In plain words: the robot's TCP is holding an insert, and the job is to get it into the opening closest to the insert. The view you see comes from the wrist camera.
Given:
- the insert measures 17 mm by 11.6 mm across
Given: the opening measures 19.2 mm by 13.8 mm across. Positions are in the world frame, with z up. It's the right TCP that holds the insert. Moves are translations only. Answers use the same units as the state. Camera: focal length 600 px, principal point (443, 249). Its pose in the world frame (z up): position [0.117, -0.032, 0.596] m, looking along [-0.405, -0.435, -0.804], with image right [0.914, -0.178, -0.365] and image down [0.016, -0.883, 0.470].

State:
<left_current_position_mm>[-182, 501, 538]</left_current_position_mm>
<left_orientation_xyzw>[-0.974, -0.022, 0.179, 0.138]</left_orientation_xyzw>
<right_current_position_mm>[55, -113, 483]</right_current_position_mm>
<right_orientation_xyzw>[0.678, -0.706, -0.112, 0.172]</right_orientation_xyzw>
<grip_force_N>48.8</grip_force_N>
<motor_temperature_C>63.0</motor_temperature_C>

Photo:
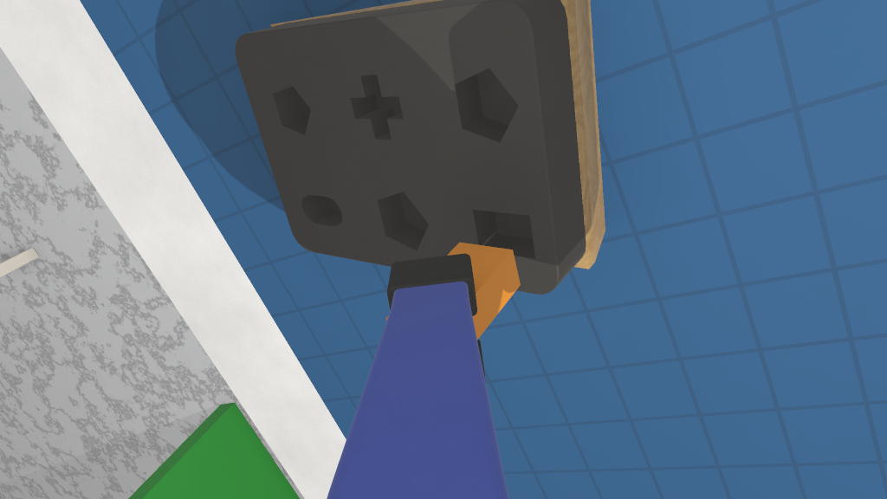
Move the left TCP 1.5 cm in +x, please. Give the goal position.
[-167, 501, 538]
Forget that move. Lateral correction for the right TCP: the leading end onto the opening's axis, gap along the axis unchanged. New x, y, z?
[52, -111, 482]
